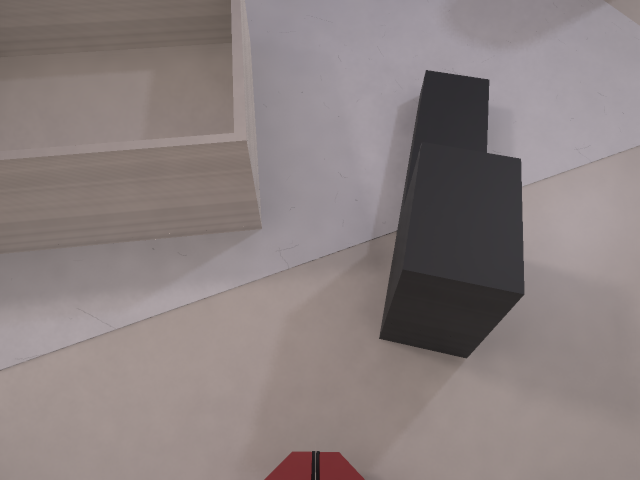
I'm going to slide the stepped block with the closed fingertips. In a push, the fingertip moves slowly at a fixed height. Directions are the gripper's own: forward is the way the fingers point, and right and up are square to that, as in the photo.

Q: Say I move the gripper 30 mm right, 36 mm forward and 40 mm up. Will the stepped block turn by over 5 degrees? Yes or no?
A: No
